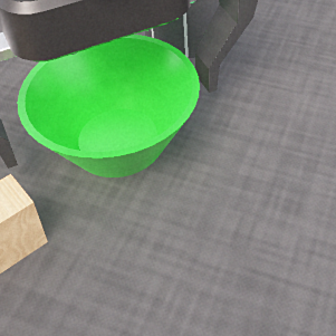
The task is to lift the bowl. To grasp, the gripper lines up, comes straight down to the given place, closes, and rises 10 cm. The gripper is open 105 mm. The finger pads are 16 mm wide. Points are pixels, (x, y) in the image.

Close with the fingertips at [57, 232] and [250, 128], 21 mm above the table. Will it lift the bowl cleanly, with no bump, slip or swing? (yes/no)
no
